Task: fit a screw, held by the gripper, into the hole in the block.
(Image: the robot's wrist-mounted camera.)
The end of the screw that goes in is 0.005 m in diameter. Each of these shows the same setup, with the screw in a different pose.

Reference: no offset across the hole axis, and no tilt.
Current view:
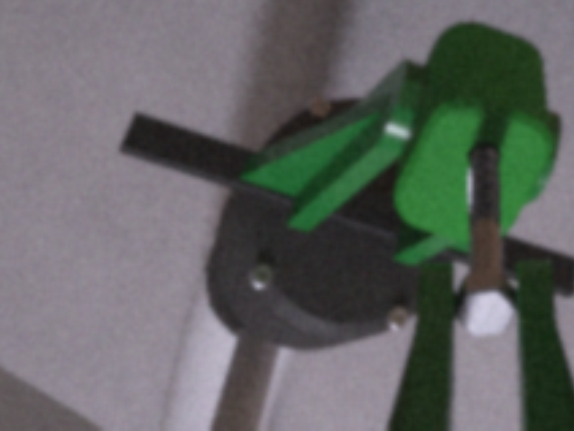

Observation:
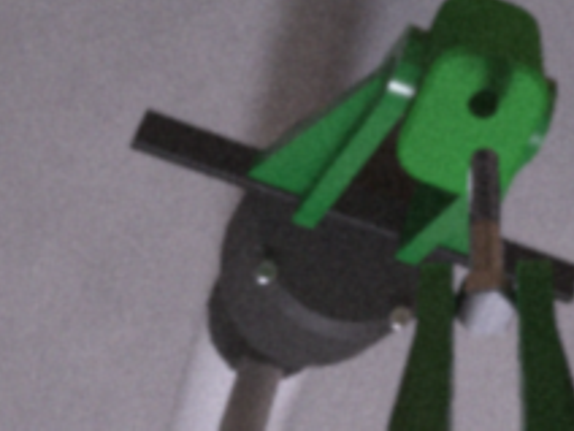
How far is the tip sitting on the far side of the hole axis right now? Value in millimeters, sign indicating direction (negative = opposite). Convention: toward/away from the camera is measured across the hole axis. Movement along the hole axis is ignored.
3.2
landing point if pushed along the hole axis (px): (484, 121)
